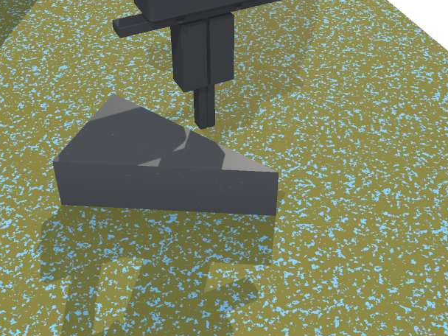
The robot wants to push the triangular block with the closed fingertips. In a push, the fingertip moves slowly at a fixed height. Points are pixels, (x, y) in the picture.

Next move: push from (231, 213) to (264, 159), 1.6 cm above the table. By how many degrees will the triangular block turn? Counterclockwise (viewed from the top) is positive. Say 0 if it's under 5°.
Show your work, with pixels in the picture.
In the picture, it goes mostly up.
The center of mass is at (148, 162).
The push's line passes right of the center of mass.
Pushing up, right of the center of mass, turns it counterclockwise.
Answer: 25
